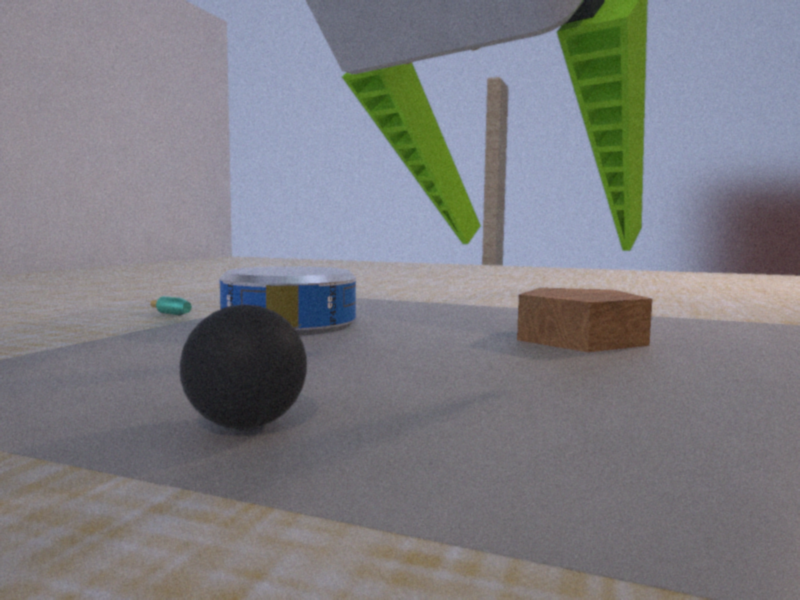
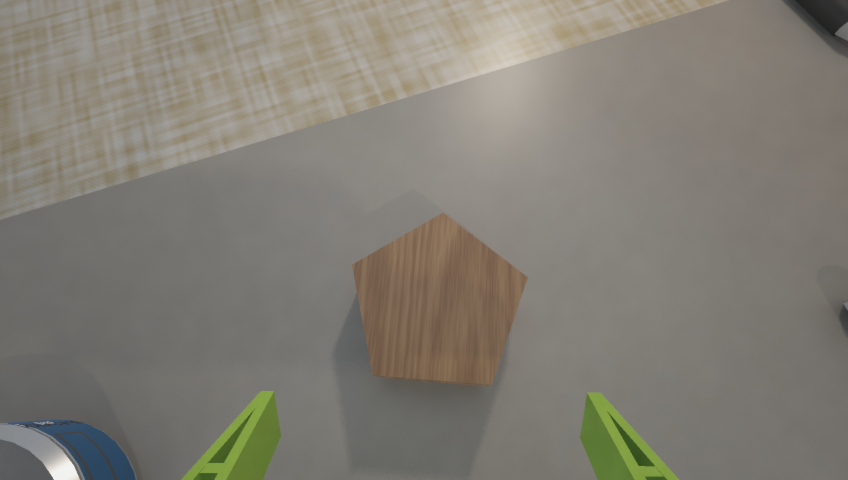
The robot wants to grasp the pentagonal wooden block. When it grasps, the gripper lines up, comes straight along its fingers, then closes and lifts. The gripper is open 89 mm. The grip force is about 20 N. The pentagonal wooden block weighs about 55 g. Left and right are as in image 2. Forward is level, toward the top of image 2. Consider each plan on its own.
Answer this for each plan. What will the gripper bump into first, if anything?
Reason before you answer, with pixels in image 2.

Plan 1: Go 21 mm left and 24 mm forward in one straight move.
Path of the gripper's tip: [429, 414] to [363, 329]
Height above the table: 60 mm to 60 mm
Nothing is in the way.
Answer: Nothing

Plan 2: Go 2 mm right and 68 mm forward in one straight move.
Path of the gripper's tip: [429, 414] to [434, 202]
Height above the table: 60 mm to 60 mm
Nothing is in the way.
Answer: Nothing

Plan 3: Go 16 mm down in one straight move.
Path of the gripper's tip: [429, 414] to [429, 412]
Height above the table: 60 mm to 43 mm
Nothing is in the way.
Answer: Nothing
